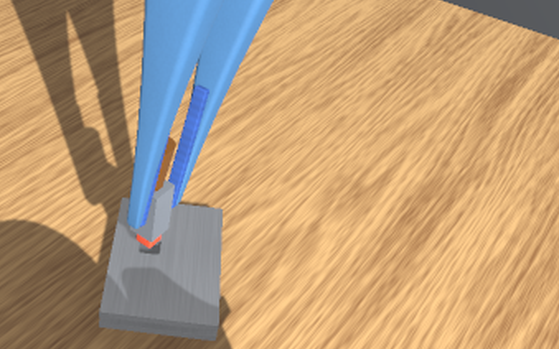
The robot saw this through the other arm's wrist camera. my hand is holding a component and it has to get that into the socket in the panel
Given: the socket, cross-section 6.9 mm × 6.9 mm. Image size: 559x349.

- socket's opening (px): (149,245)
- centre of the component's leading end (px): (148,239)
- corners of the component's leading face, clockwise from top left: (135,239), (147,230), (161,239), (149,249)
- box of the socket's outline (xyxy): [138, 237, 160, 254]
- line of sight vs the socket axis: 46°
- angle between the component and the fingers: 14°
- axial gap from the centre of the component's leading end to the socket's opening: 4.2 mm
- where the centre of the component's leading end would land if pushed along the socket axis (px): (147,248)
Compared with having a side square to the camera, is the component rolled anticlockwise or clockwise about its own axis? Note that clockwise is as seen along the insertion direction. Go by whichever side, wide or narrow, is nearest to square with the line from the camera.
clockwise
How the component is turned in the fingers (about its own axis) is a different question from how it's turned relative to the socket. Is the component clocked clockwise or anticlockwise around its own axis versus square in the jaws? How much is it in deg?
Can't tell exactly from this view: somewhere between 6° clockwise and 25° anticlockwise. I'd look again from closer, or from another side.
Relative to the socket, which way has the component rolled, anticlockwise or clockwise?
clockwise
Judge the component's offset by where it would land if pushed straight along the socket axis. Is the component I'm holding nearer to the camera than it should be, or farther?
It's nearer than it should be.
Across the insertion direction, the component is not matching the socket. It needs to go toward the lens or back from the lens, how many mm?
Back from the lens, 1.3 mm.
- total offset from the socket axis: 1.5 mm
